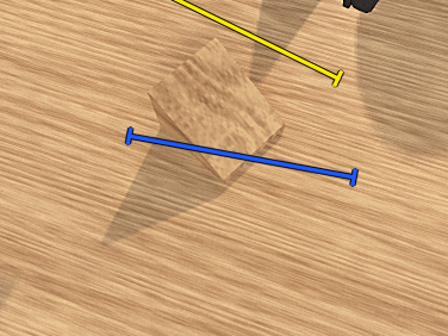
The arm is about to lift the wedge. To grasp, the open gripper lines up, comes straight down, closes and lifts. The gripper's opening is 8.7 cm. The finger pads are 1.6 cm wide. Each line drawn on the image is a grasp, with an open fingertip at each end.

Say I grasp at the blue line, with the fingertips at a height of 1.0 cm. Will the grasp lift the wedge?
No
